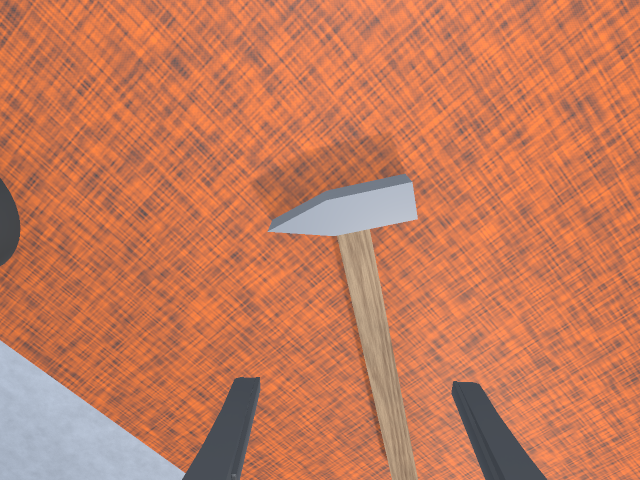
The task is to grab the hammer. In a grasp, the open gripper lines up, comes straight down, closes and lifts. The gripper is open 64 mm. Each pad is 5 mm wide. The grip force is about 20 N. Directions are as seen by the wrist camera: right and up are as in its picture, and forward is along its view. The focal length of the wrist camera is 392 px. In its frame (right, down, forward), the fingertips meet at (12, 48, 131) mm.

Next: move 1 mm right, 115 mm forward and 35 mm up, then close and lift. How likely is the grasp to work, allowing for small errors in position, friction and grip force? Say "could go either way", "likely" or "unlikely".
likely
